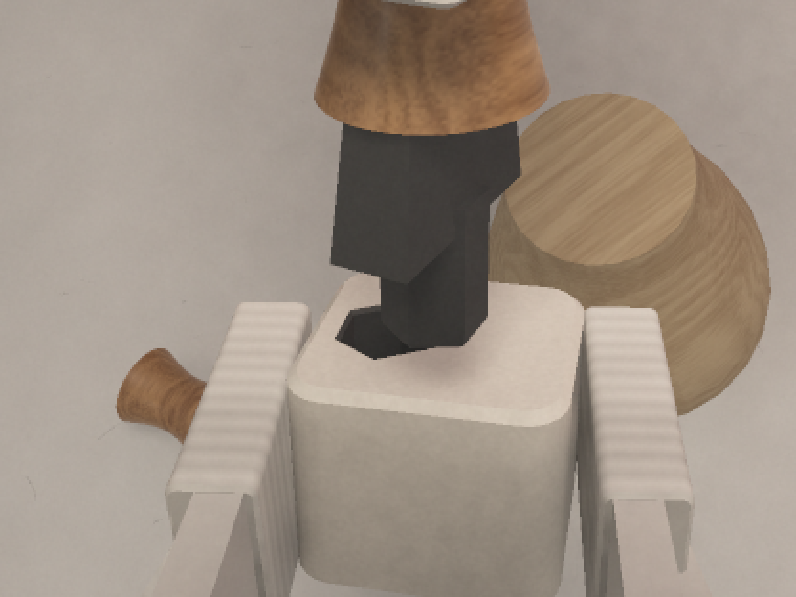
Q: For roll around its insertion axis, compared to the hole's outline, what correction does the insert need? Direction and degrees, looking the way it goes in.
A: Counterclockwise 15°

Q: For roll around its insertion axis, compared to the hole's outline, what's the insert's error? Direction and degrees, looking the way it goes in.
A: Clockwise 15°

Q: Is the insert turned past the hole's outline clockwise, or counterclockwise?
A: clockwise

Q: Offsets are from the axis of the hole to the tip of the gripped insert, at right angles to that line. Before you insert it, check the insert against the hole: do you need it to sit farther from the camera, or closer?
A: Farther

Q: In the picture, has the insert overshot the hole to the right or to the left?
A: It has overshot to the right.

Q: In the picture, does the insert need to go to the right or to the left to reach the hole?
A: It needs to go to the left.
